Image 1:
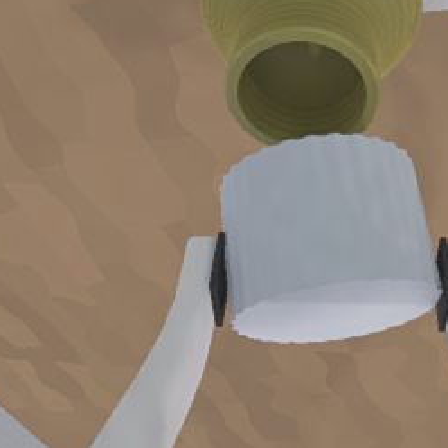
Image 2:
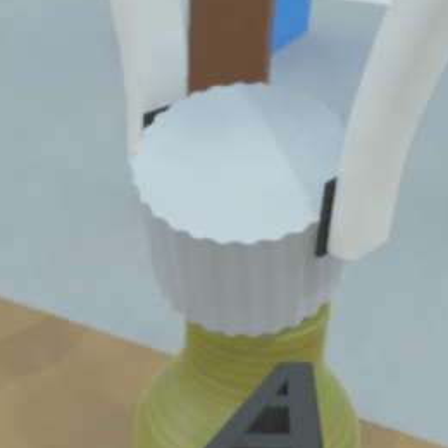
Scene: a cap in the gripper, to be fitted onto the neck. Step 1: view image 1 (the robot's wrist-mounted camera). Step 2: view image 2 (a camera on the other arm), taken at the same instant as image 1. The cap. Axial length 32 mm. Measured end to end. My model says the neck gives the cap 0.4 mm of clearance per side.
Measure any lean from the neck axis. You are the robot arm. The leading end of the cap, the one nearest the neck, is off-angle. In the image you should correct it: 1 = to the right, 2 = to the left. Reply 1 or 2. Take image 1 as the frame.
1

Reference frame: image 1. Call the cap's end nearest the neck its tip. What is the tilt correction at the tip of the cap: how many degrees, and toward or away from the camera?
19° away from the camera

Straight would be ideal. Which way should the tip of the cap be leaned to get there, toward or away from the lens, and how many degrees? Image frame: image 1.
Away from the lens, 19°

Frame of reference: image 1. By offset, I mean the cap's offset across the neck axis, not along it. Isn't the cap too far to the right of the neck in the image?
Yes

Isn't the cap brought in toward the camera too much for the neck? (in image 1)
No

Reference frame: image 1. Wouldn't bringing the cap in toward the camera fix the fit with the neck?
Yes

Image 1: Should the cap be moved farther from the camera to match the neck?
No
